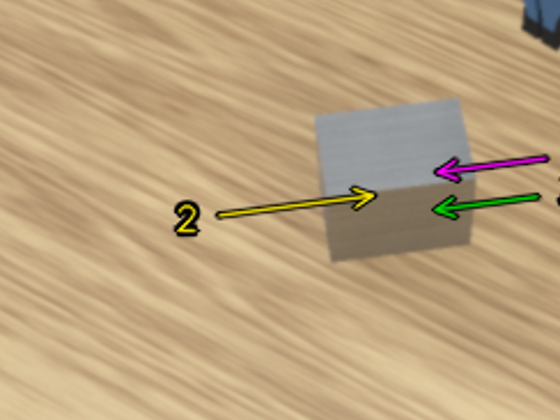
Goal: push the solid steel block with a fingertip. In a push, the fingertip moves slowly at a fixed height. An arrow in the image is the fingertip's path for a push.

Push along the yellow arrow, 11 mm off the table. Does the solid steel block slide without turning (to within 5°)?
Yes.
